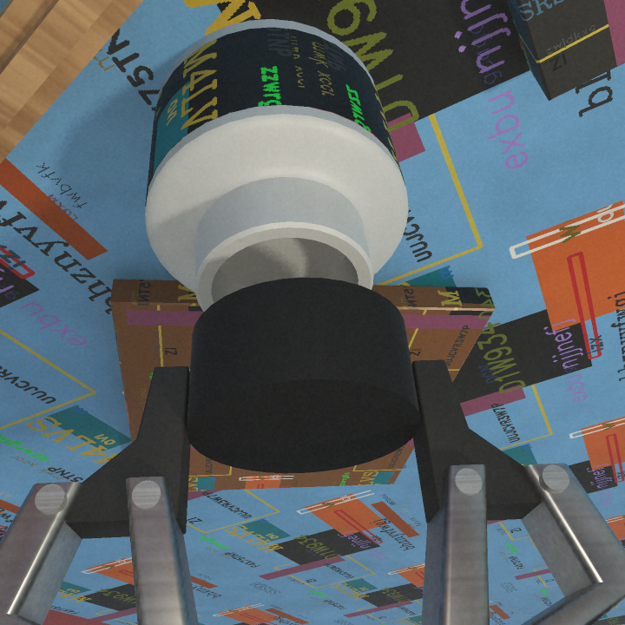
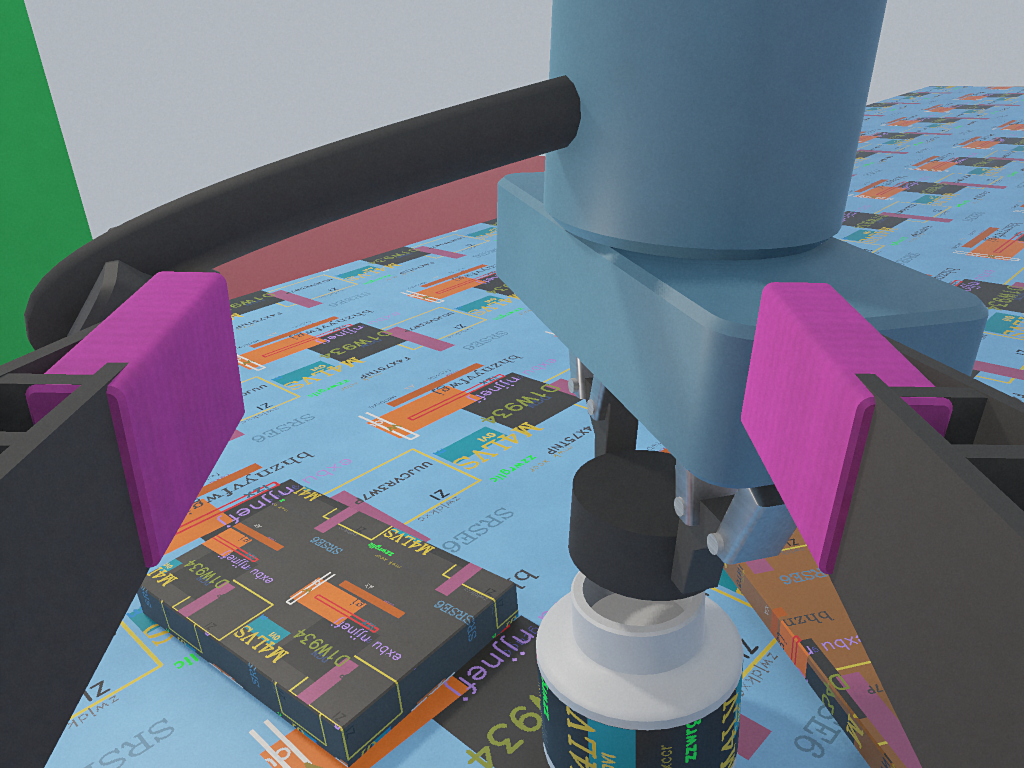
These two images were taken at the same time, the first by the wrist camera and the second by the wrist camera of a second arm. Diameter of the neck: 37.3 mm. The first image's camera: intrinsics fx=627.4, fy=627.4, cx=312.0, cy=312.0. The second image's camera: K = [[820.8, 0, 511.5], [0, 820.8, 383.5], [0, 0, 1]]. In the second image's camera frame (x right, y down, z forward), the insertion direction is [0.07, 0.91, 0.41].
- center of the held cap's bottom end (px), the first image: (299, 340)
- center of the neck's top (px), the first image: (285, 290)
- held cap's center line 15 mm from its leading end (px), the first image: (303, 407)
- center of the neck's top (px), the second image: (637, 588)
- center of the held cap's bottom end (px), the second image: (644, 550)
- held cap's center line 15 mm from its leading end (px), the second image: (650, 505)
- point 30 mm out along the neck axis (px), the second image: (636, 497)
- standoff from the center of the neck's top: 10.4 mm
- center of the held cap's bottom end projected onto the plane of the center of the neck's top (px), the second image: (645, 581)
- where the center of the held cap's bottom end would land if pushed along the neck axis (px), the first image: (295, 300)

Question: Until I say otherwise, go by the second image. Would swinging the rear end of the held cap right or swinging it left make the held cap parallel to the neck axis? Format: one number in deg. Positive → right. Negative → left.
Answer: -6

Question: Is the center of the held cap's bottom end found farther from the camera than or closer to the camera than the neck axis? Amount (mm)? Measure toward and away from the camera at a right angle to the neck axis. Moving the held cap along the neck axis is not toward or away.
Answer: 3.4 mm farther

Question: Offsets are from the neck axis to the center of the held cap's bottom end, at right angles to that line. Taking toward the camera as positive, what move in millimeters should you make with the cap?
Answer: 3.4 mm
